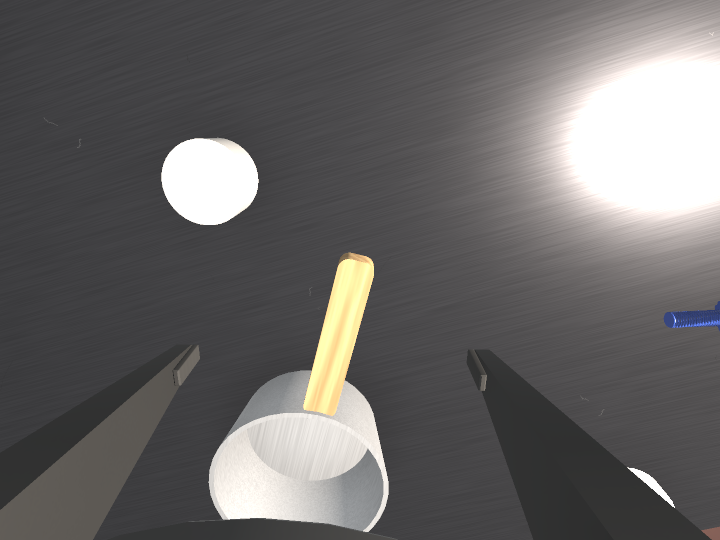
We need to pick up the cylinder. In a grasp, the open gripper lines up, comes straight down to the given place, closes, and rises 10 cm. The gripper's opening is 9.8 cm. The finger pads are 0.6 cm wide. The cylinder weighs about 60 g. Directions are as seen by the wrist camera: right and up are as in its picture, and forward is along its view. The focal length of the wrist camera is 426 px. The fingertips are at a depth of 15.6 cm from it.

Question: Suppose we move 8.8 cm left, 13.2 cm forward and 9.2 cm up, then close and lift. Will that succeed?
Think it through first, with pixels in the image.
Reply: Open fingertips: (143, 178) and (288, 180)
Their height above the table: 0.8 cm
Way in: clear.
The fingers overlap it by 2.2 cm from their tips.
Width at the pads: 5.3 cm
Once gripped, the pads press on it head-on.
Weight: about 60 g
Center of mass: (212, 180), 0.1 cm horizontally from the middle of where it's gripped
The pads can hold that.
Answer: Yes.

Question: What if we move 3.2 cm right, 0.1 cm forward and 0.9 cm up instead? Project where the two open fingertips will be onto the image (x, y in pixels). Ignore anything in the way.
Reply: (287, 327) and (552, 331)

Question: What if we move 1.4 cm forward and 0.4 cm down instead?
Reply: (213, 353) and (457, 357)

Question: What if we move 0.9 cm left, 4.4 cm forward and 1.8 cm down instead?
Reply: (216, 371) and (424, 375)

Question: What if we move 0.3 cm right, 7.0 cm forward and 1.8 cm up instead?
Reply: (254, 291) and (438, 294)

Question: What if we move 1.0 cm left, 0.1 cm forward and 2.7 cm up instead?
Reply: (173, 277) and (438, 282)

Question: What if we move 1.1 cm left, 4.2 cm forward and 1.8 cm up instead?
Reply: (211, 294) and (420, 298)

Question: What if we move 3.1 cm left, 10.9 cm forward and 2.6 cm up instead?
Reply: (215, 276) and (372, 278)

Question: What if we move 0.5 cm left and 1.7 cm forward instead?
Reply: (201, 343) and (443, 347)
